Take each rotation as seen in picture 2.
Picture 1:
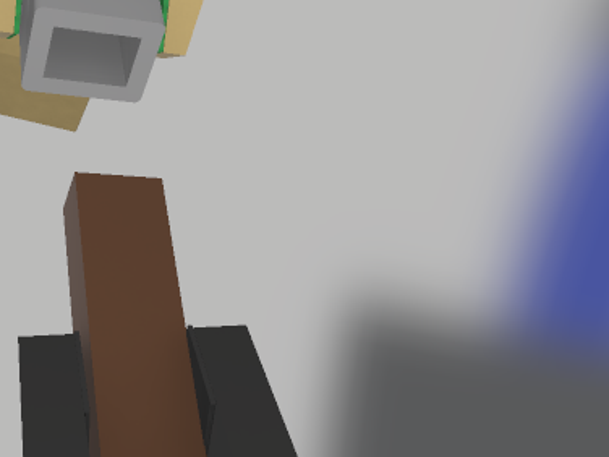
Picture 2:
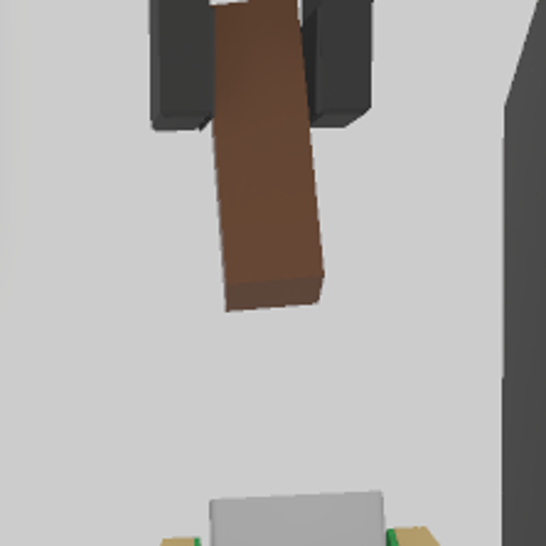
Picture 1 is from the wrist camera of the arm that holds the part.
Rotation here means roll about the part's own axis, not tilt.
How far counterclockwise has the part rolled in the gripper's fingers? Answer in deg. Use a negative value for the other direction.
+9

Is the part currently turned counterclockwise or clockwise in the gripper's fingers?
Counterclockwise
